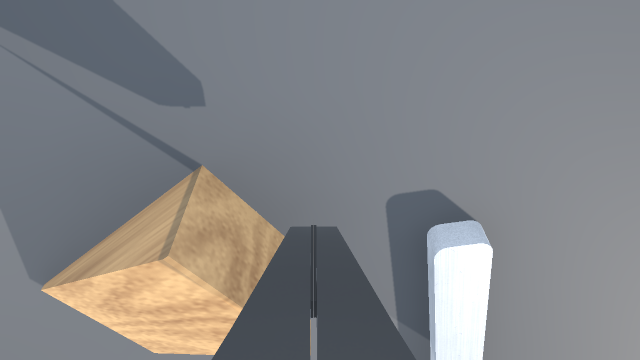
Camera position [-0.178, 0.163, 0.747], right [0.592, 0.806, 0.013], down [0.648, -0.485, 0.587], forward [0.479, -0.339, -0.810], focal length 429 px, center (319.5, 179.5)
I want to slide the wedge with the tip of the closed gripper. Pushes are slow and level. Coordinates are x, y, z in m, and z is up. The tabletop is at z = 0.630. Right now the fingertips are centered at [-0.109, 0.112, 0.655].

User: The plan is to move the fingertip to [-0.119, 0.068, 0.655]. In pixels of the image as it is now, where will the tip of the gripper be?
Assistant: [182, 277]

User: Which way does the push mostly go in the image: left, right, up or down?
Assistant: left

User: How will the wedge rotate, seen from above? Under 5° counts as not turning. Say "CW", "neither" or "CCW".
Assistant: CCW
